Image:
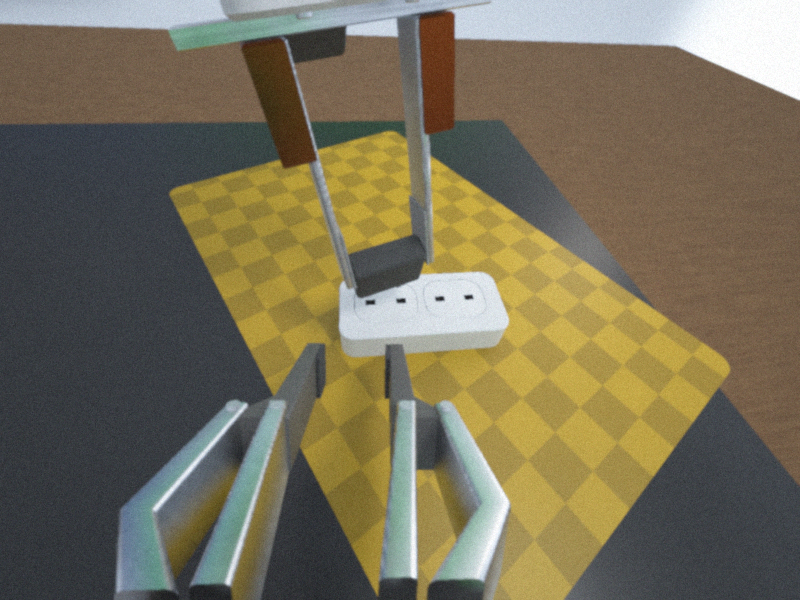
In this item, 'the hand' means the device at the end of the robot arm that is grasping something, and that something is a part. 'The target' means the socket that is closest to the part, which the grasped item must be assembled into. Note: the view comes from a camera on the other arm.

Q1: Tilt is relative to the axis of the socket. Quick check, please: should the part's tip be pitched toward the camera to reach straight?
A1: Yes
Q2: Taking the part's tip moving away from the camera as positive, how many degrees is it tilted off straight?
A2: 19°
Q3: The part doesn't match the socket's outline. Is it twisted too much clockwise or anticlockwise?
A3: anticlockwise
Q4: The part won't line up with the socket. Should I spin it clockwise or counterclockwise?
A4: Spin it 16° clockwise.
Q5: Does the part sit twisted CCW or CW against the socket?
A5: It sits twisted 16° CCW.
